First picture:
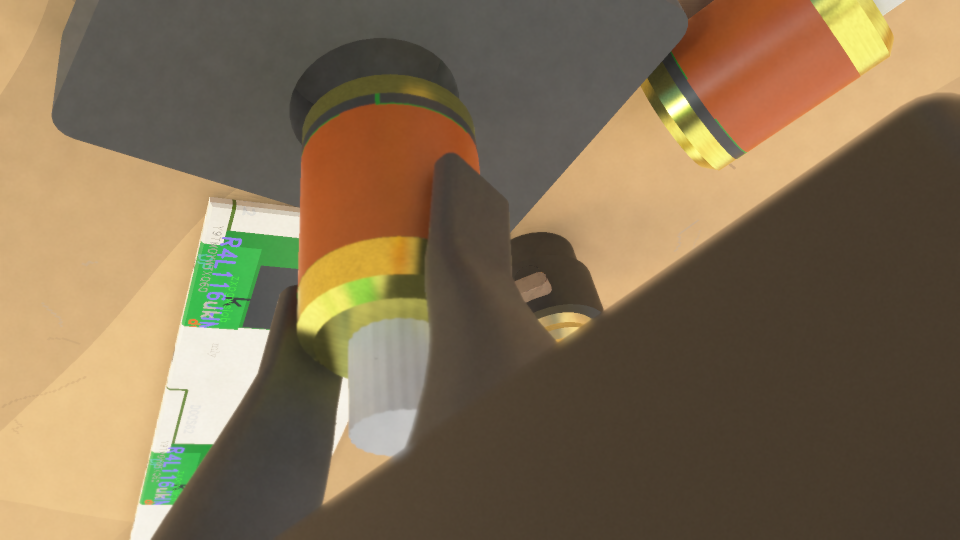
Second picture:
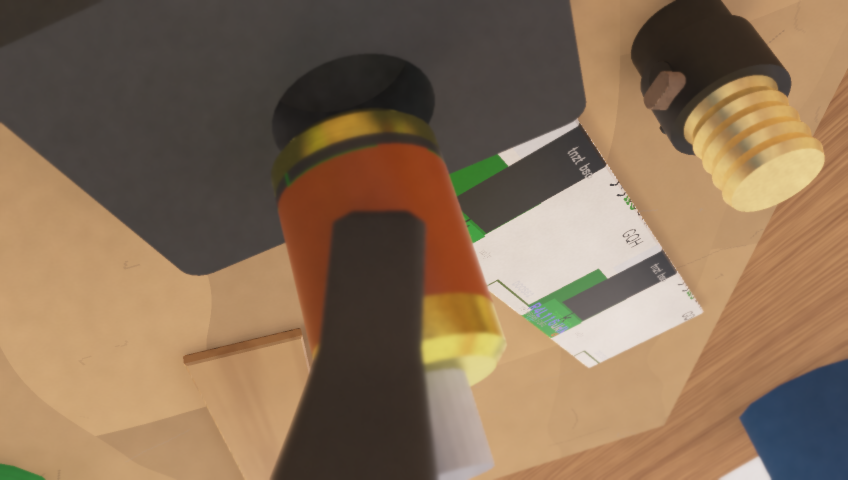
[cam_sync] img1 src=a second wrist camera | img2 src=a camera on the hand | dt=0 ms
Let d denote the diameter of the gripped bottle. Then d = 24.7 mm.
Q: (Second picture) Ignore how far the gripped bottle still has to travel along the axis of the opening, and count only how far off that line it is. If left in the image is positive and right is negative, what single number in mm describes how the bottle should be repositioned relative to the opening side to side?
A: -2.0 mm

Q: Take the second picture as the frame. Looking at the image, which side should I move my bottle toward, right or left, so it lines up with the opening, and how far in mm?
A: Right, 2.0 mm

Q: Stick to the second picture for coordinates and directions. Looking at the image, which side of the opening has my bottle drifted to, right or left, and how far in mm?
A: Left, 2.0 mm

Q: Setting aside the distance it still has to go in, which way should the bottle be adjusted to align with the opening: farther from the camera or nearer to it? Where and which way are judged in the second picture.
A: Farther

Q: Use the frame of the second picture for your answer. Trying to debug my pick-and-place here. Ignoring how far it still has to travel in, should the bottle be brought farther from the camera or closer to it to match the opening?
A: Farther

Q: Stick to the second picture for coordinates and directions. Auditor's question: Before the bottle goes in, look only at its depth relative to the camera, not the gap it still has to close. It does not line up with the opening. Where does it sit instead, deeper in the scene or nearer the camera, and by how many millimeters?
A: Nearer the camera, 3.6 mm

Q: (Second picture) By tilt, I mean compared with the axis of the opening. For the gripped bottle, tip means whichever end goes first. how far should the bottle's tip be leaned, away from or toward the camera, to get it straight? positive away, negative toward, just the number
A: +8.5°
